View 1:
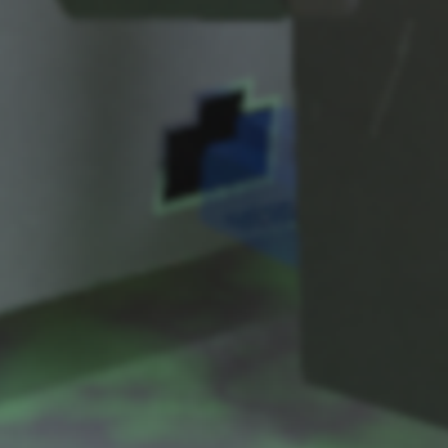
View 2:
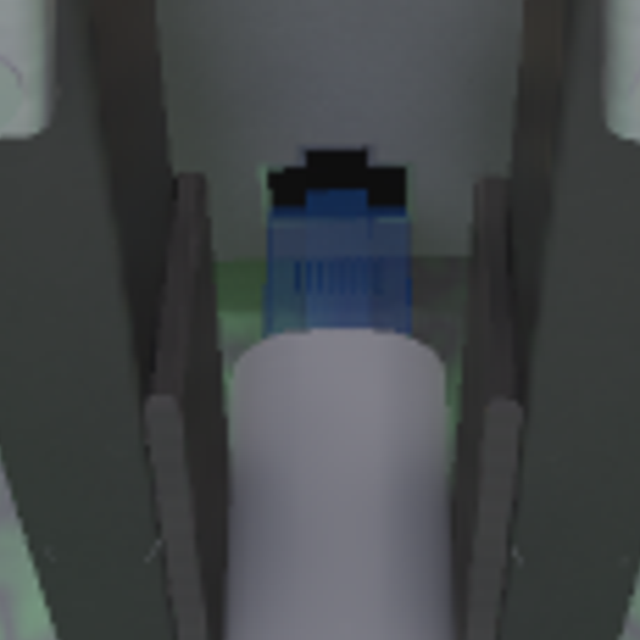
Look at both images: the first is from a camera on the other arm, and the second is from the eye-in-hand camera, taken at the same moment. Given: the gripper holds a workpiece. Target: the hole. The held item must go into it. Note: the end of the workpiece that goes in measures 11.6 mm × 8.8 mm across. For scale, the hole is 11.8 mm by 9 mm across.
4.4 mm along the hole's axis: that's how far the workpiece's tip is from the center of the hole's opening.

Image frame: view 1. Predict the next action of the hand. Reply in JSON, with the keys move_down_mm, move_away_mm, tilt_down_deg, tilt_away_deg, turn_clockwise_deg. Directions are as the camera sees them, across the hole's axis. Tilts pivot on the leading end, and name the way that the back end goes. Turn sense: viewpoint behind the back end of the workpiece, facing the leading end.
{"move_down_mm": 0.0, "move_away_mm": 0.0, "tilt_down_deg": 0, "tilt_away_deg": 0, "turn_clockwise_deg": -1}

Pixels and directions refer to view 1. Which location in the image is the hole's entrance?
(217, 153)

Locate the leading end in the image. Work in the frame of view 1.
(253, 170)

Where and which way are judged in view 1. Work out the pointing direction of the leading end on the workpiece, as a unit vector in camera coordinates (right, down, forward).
[-0.81, -0.31, 0.51]

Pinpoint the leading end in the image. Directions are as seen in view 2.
(338, 231)

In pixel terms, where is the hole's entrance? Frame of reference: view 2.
(337, 193)

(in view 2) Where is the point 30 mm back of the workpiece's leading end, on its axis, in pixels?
(339, 534)

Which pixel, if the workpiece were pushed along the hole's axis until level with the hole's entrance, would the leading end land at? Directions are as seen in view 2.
(338, 193)

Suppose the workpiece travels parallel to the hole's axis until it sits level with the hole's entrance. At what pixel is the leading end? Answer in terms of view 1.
(217, 153)
